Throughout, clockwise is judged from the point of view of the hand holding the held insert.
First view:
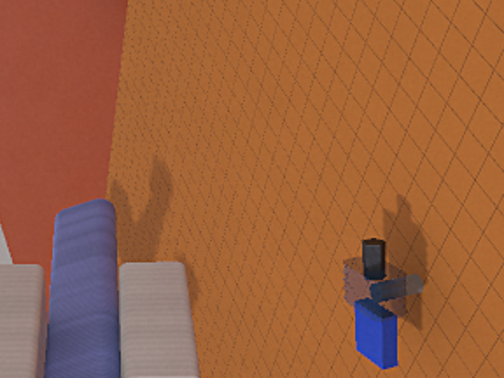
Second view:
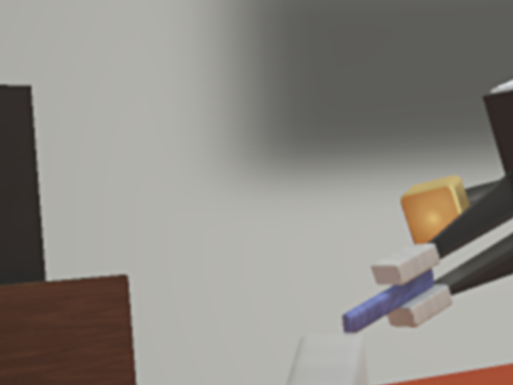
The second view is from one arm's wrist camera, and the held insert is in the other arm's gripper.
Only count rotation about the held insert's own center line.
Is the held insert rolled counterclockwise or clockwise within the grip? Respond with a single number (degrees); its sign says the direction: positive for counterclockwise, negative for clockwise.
19.5

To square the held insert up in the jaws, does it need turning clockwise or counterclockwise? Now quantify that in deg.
19.5 deg clockwise
